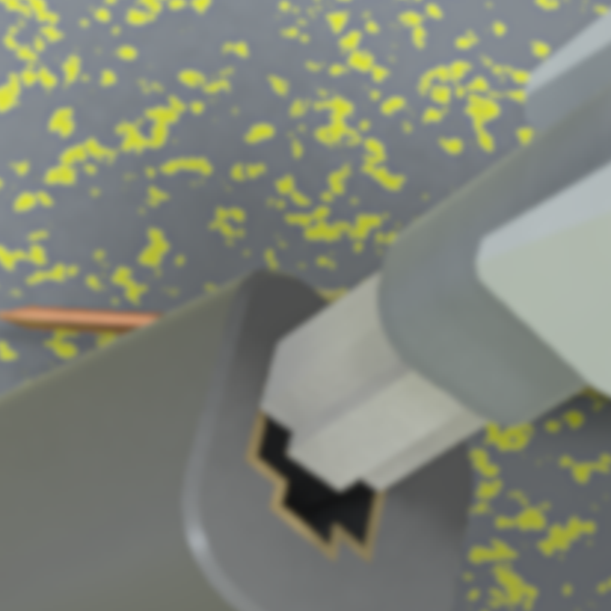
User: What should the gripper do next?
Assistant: Tilt the held part's tail end 7.3° toward the bottom of the picture and 5.6° away from the viewer, pivoting on its leading end. Shift the held part 3 mm toward the bottom of the picture and 2 mm toward the viewer. Then slide it straight in.
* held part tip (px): (326, 418)
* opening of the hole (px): (318, 466)
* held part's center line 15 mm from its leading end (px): (458, 330)
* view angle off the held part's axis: 48.2°
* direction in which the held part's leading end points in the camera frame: [-0.52, 0.40, 0.75]
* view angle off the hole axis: 52.9°
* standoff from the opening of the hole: 1 mm
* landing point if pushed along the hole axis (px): (316, 422)
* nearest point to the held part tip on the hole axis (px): (329, 462)
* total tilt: 9.2°
